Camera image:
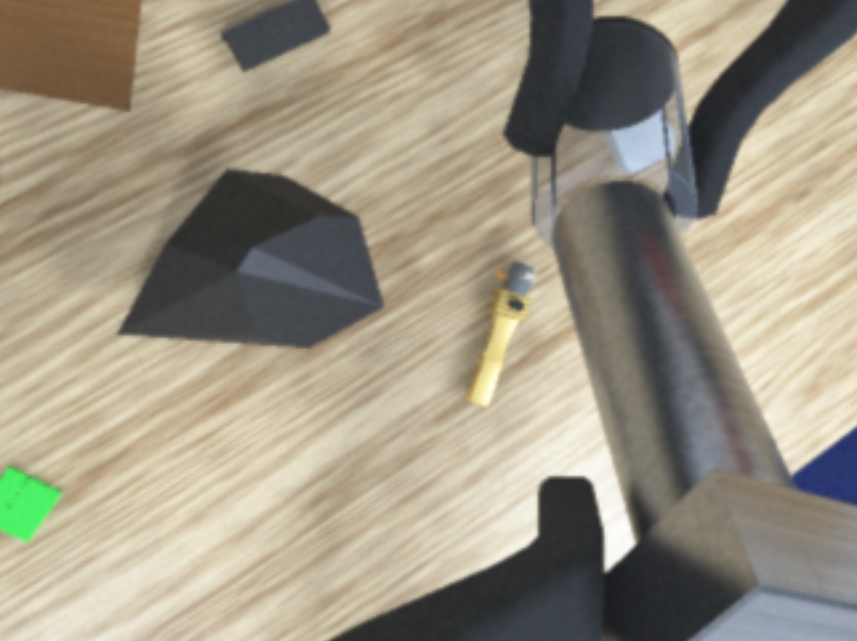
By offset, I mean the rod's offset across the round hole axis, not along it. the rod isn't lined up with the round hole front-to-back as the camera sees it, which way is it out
forward, toward the camera

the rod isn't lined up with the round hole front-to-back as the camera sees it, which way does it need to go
back, away from the camera

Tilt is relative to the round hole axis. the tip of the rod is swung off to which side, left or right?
left

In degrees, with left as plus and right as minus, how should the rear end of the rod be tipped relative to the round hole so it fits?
+10°

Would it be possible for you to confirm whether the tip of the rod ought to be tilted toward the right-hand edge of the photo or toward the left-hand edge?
It ought to be tilted toward the right-hand edge.

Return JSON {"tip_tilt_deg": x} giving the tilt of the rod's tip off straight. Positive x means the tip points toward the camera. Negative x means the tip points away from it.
{"tip_tilt_deg": -14}

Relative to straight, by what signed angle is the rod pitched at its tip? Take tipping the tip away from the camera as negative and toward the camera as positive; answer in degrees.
-14°

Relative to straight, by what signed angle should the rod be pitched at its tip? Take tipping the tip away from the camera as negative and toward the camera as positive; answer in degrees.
+14°
